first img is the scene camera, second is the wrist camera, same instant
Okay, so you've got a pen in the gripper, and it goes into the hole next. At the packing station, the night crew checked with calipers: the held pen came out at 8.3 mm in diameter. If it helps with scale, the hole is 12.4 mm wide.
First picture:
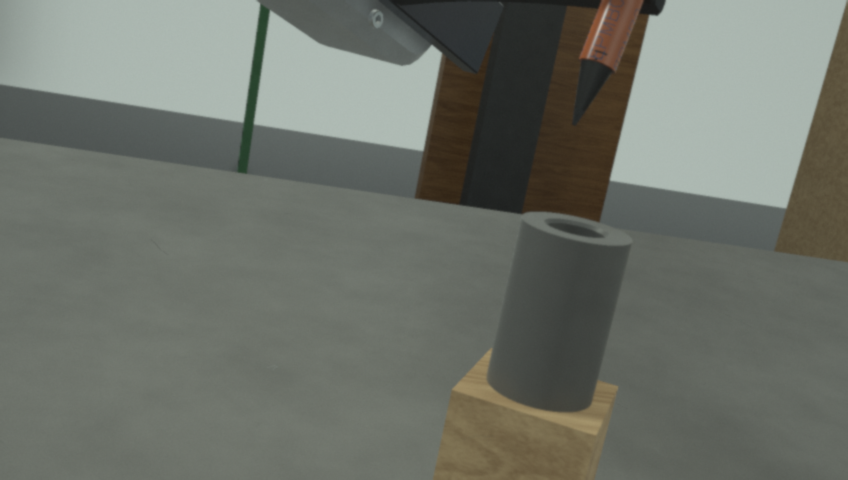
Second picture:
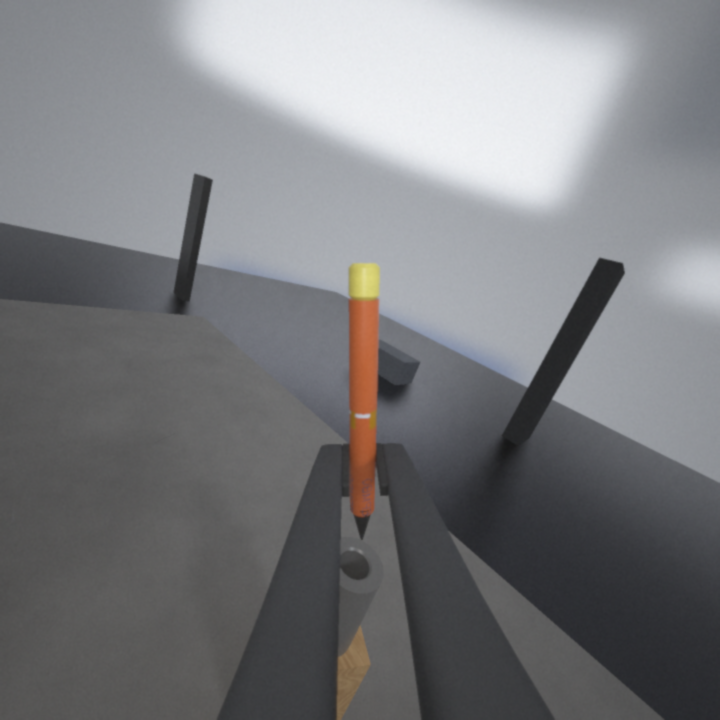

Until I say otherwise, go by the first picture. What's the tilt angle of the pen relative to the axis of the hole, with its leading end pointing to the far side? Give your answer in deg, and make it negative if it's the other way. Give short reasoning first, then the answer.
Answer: If it were straight, the pen would be seen about 84° from end-on
It's seen about 101° from end-on
Its upper end leans 101 - 84 = 17° to the far side, so its leading end points to the near side
Answer: -17
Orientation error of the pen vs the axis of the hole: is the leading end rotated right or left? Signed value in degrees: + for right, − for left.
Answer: -8
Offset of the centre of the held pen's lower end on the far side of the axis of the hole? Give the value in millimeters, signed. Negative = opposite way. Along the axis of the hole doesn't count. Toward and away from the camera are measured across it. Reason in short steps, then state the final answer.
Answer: The first picture: leading end at [573, 125], hole at [576, 228]
The second picture: leading end at [361, 539], hole at [355, 563]
Let g be the gap along the axis, d the offset away from the first picture's camera, and s the offset to the right in the first picture
s ≈ -5.5 mm
In the first picture it looks 21.3 mm out along the axis: 0.98 g + 0.2 d = 21.3
In the second picture it looks -1.3 mm across the axis (right is positive): -0.69 d - 0.73 s = -1.3
Solving: g = 20.2 mm, d = 7.7 mm
Answer: 7.7
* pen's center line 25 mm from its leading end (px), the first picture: [616, 17]
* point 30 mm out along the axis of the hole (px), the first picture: [609, 87]
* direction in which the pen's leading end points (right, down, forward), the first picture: [-0.37, 0.93, -0.03]
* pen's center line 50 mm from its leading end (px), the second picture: [363, 408]
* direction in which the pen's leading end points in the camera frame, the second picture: [-0.01, 0.95, 0.31]
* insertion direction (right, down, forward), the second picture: [-0.33, 0.90, 0.29]
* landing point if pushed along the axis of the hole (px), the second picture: [343, 580]
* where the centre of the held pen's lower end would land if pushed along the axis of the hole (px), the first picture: [553, 215]
